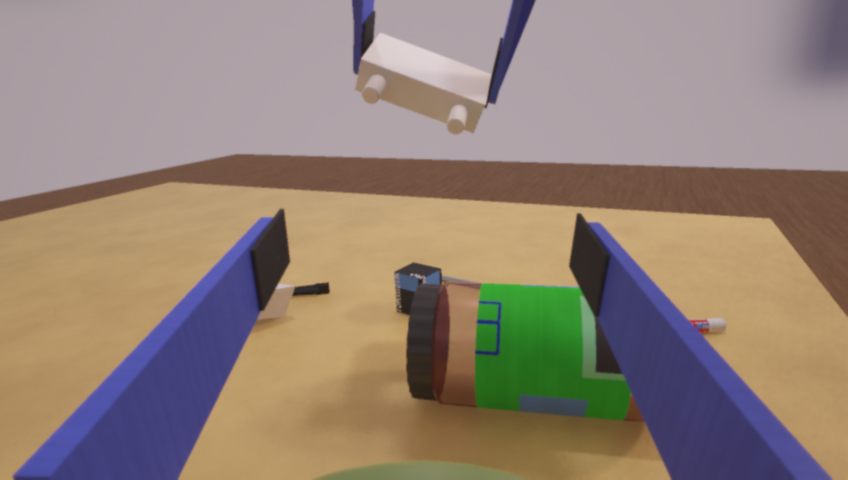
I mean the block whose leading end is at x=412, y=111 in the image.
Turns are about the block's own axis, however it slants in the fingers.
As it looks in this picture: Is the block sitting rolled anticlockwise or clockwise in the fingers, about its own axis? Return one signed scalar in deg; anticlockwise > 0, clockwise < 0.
-8.6
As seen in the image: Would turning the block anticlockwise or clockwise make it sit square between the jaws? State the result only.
anticlockwise
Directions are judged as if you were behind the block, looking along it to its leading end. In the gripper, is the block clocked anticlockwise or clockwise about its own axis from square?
anticlockwise
